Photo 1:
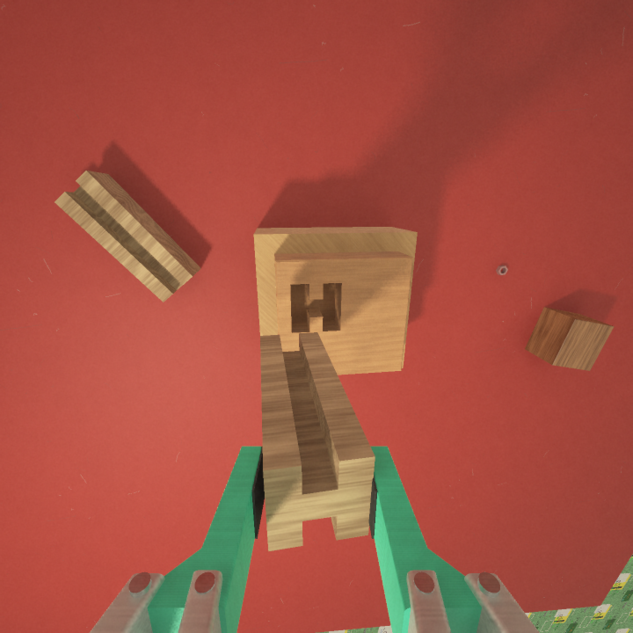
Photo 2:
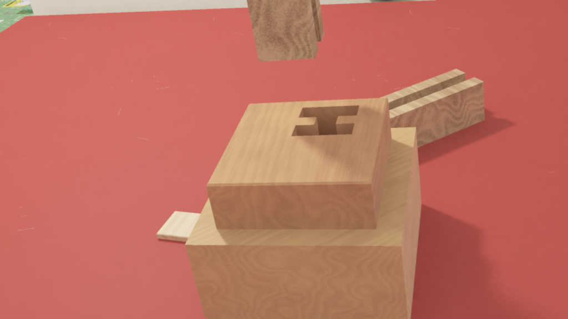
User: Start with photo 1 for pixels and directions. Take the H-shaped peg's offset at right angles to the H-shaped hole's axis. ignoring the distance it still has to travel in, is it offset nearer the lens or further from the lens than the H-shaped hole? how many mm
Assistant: further from the lens, 15 mm

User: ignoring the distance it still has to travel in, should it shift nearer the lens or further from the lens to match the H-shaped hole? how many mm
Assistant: nearer the lens, 15 mm

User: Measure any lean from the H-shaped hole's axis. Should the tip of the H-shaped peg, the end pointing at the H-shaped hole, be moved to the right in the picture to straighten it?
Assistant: Yes

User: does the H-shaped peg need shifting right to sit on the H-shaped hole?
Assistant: yes
